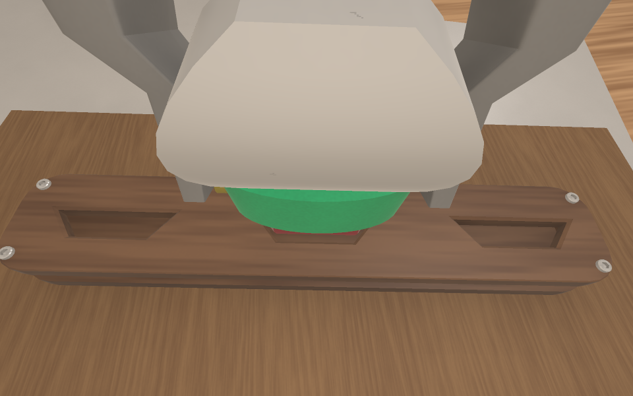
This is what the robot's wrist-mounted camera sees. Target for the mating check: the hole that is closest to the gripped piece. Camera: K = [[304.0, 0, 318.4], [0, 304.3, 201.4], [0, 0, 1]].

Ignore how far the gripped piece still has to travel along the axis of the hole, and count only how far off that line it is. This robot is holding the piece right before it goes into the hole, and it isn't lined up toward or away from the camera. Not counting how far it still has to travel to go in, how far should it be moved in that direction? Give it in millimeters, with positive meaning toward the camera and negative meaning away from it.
-4 mm

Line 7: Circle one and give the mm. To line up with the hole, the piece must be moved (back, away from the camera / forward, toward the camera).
Back, away from the camera, 4 mm
